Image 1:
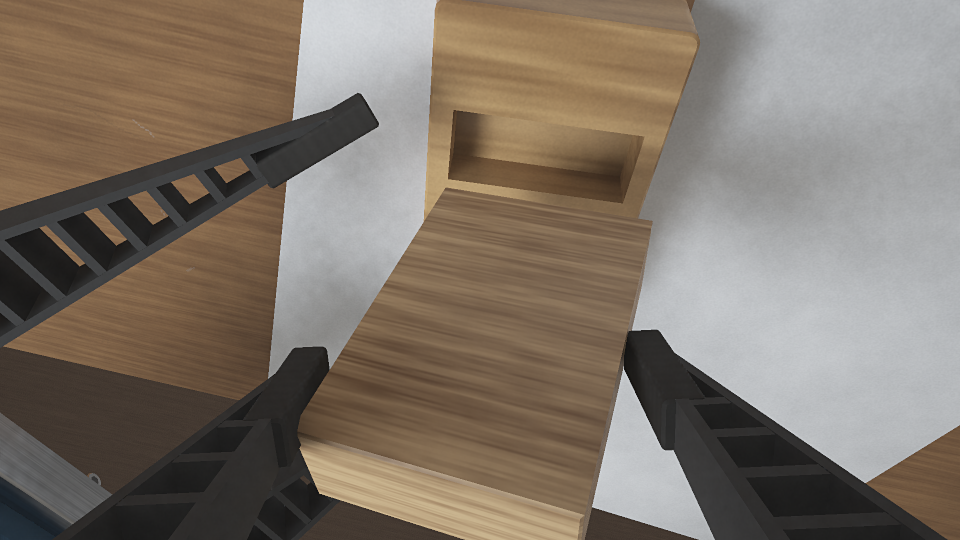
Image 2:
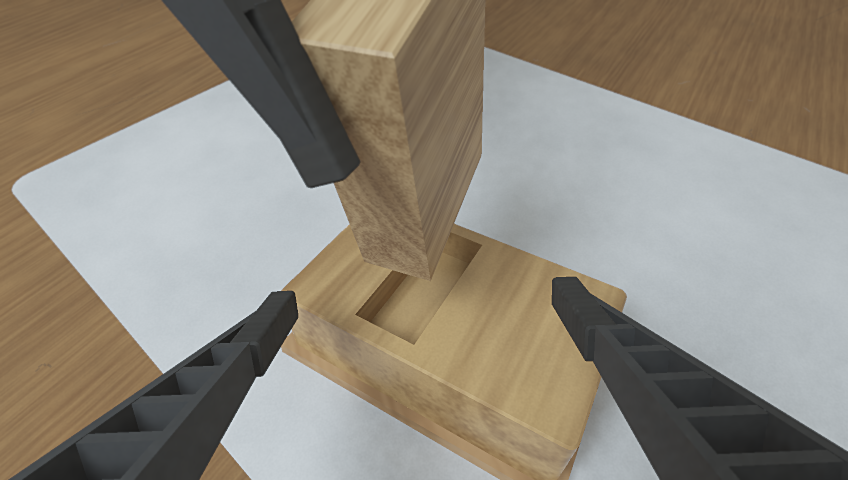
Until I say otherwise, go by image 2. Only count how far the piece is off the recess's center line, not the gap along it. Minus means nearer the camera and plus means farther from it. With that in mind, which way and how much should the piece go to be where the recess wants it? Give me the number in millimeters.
-1 mm
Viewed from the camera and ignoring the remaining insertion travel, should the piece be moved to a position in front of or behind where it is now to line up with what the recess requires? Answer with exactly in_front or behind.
in_front
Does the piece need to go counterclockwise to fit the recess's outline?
No
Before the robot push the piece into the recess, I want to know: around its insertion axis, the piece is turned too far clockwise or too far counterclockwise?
Too far counterclockwise
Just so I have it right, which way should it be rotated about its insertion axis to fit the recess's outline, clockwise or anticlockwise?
Clockwise
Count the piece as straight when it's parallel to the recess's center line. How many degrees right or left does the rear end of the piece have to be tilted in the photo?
6° right.
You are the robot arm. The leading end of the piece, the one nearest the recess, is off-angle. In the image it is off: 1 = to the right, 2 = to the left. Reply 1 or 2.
1
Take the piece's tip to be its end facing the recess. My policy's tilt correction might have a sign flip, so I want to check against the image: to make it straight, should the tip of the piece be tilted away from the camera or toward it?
The tip should be tilted toward the camera.
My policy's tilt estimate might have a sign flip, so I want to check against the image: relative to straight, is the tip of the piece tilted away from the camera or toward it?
The tip is tilted away from the camera.
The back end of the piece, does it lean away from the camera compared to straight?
No
